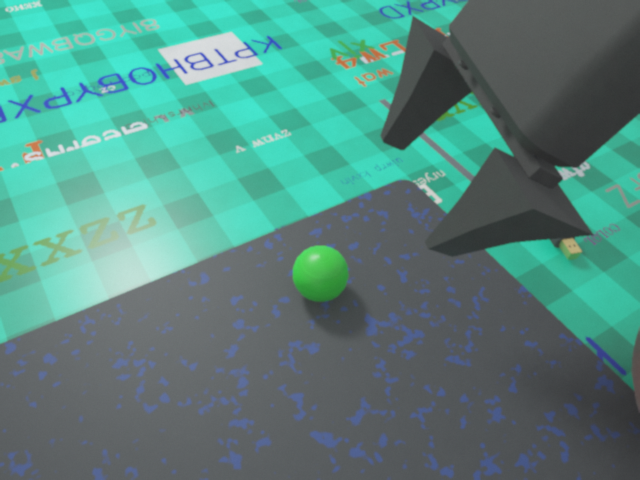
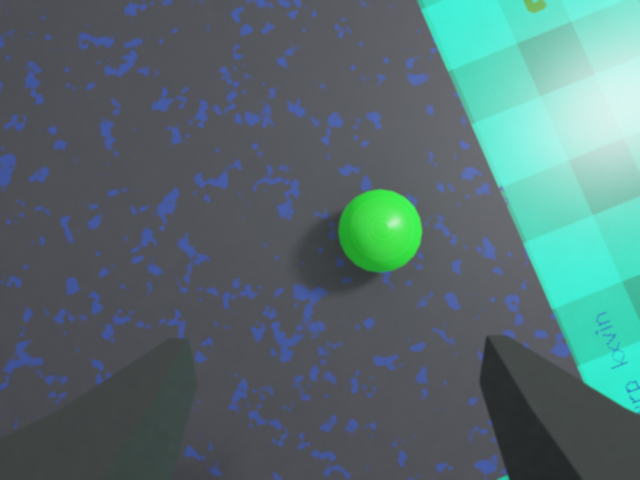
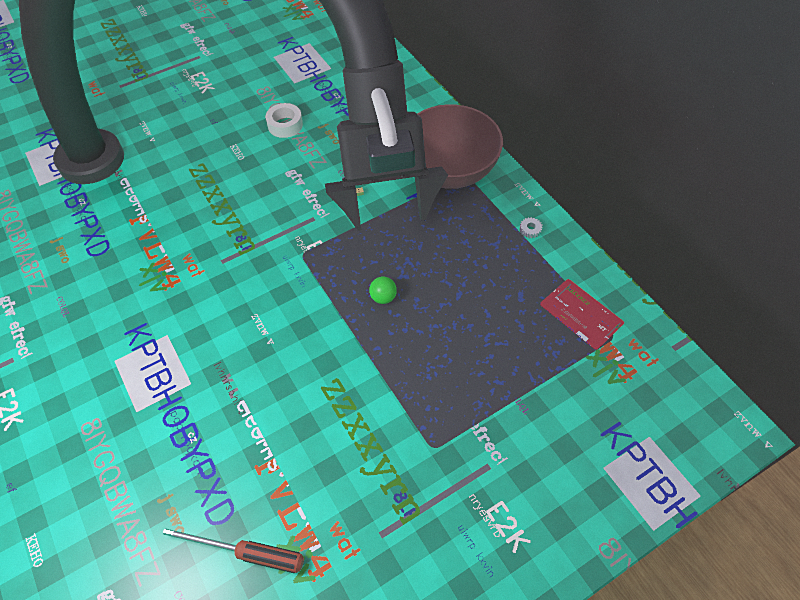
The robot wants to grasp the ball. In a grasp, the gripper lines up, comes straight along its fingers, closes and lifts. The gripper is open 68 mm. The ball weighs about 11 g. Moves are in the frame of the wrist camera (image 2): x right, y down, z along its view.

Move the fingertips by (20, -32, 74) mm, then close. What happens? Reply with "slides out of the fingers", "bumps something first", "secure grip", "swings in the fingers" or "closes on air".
secure grip

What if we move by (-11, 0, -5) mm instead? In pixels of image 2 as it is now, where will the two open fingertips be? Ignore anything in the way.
(137, 365) and (438, 363)
